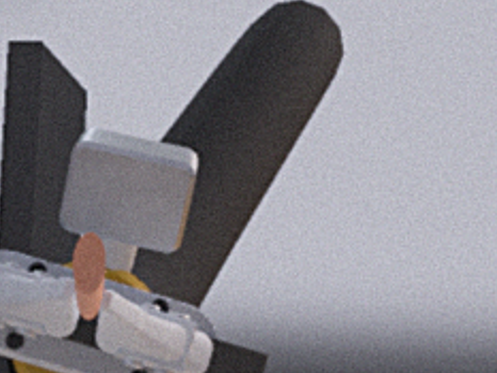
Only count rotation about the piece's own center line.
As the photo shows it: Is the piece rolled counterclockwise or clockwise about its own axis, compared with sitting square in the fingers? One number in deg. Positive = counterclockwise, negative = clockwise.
14
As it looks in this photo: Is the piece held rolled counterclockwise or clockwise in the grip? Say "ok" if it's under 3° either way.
counterclockwise
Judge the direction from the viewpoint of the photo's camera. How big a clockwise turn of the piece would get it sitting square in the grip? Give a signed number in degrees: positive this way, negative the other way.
14
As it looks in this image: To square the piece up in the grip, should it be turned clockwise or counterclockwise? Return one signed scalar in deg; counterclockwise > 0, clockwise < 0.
-14
